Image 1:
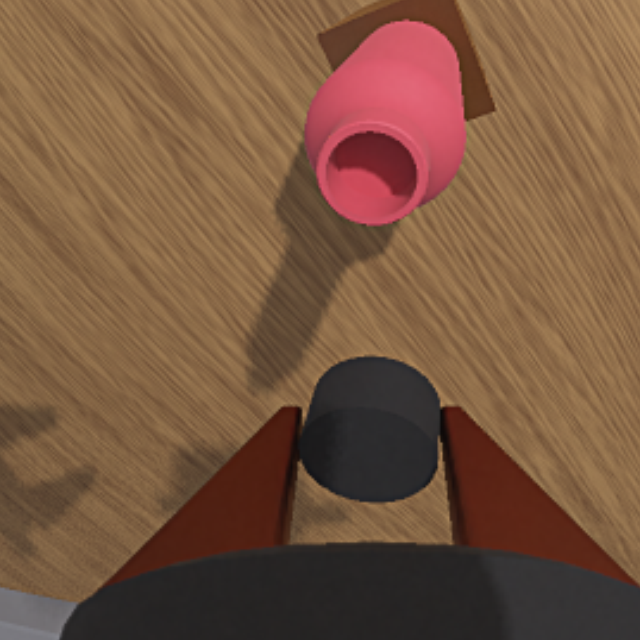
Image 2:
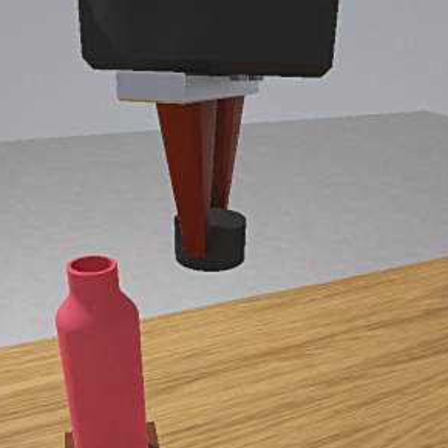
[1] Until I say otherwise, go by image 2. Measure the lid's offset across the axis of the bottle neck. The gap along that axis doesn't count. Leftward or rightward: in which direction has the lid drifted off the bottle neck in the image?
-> Rightward

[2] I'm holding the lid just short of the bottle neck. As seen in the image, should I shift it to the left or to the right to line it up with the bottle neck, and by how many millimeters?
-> To the left, 41 mm

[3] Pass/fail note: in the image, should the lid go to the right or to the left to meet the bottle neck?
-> To the left

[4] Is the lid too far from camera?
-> No

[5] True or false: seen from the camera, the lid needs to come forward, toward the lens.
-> False
